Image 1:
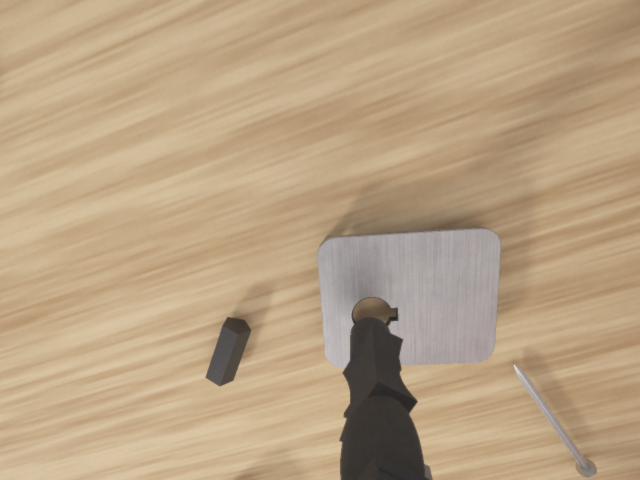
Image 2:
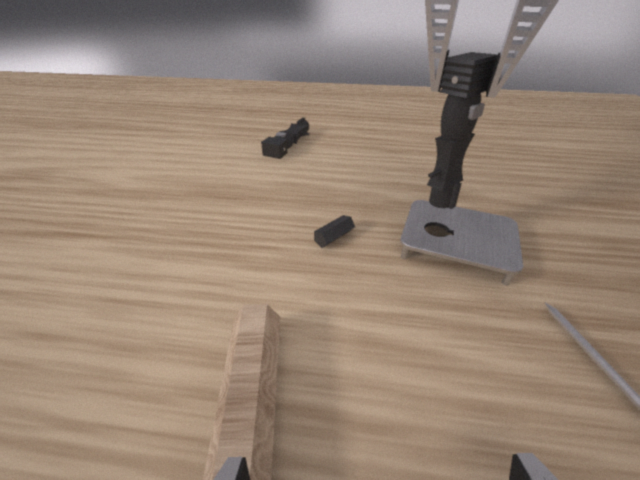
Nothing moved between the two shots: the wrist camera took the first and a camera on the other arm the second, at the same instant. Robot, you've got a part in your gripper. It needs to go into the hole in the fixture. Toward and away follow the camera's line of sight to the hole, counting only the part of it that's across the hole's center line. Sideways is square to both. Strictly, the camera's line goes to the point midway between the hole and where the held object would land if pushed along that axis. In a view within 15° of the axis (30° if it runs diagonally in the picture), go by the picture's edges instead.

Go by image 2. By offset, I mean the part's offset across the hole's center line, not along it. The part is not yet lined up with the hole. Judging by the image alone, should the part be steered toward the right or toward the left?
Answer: Toward the right
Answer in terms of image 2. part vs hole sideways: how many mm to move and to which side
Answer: 2.8 mm, right
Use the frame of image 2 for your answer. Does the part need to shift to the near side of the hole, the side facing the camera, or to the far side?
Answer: near
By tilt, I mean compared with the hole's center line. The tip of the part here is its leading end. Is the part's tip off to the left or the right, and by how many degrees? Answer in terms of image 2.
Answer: The right, 3°
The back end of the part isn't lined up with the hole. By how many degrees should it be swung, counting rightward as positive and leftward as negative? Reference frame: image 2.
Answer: +3°
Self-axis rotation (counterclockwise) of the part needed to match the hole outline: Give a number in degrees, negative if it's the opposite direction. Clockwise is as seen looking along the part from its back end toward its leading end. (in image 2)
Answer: 30
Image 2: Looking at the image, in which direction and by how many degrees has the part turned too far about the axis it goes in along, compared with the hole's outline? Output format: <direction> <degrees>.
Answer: clockwise 30
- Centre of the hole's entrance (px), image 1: (371, 315)
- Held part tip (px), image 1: (370, 334)
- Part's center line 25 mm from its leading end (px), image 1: (373, 372)
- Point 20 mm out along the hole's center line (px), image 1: (376, 338)
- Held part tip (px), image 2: (440, 202)
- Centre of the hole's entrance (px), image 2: (437, 229)
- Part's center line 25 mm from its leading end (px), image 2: (447, 169)
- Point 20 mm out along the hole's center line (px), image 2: (443, 206)
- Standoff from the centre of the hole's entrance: 20.9 mm
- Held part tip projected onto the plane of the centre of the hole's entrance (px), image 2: (433, 226)
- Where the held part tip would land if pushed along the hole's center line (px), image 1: (365, 310)
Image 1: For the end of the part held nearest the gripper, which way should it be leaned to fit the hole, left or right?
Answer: right
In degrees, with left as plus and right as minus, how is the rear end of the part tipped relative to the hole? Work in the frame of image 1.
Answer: +3°
